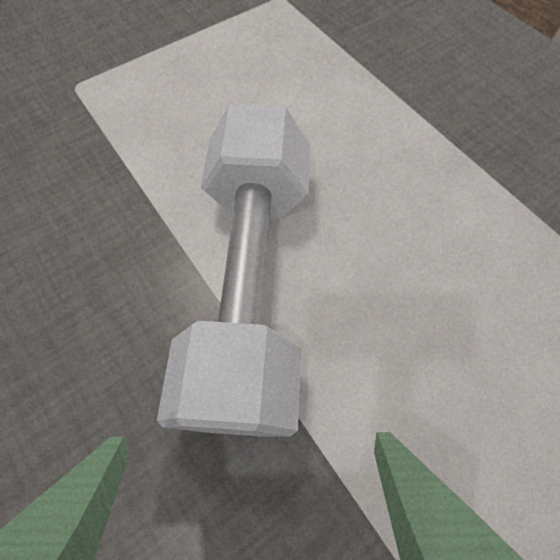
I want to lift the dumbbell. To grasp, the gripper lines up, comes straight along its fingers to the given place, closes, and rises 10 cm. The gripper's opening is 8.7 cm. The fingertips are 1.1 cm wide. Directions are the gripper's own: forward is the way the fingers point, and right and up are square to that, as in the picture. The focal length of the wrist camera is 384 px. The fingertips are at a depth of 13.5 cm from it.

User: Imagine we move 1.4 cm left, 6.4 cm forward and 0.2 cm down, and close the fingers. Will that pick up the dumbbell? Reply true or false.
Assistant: false

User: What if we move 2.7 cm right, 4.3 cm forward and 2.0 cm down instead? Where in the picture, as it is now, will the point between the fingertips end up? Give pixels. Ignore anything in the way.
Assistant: (315, 399)

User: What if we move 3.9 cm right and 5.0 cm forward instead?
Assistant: (340, 354)
